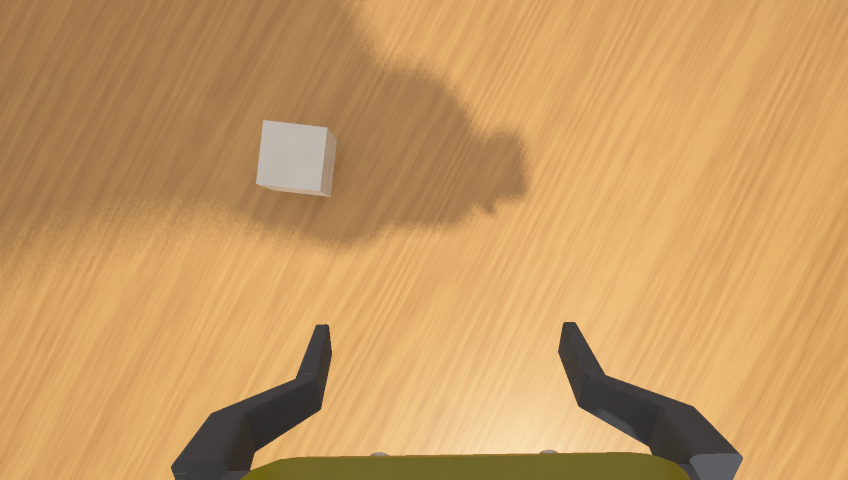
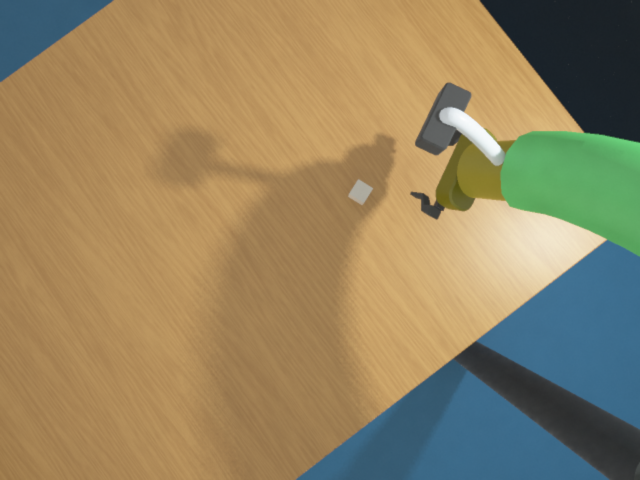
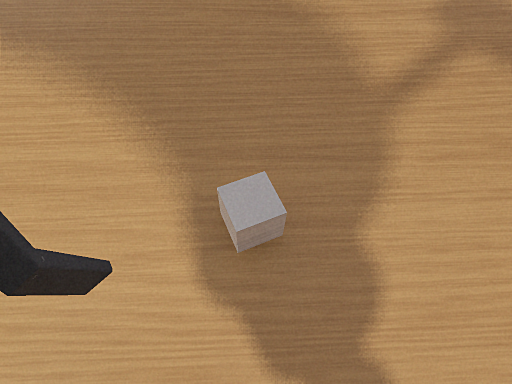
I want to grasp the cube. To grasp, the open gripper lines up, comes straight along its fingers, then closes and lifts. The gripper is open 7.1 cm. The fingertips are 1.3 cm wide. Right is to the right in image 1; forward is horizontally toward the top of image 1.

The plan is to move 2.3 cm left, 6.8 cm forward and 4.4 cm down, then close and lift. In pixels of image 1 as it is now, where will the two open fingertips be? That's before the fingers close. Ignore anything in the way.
(290, 144) and (470, 144)

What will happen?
A finger hits the cube on the way in.

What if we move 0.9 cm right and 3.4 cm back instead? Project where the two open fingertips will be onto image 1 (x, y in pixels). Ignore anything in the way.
(360, 450) and (589, 446)

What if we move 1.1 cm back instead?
(330, 375) and (560, 372)
